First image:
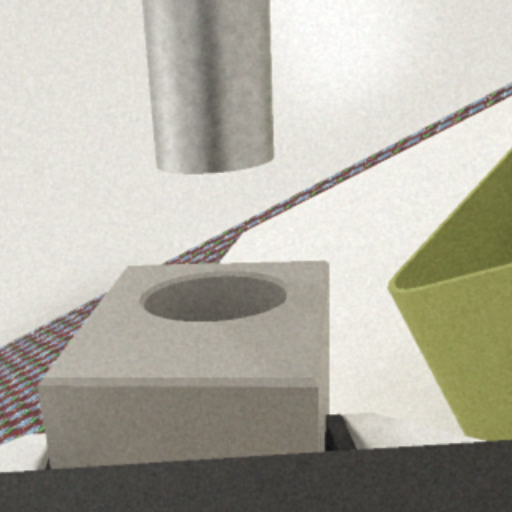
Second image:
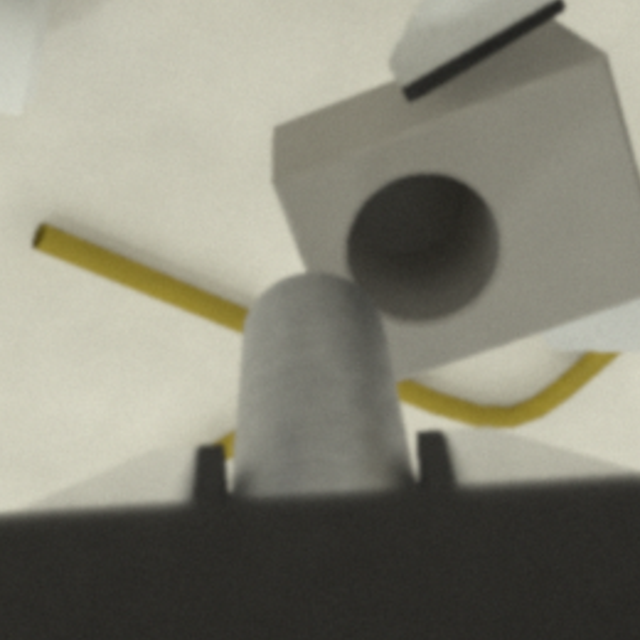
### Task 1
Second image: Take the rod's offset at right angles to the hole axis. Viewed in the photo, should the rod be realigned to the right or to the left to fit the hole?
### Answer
Right

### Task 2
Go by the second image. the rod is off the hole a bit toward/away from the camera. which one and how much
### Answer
away, 3.4 mm

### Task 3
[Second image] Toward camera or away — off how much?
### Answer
3.4 mm away from the camera.

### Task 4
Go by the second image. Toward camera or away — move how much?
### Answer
3.4 mm toward the camera.
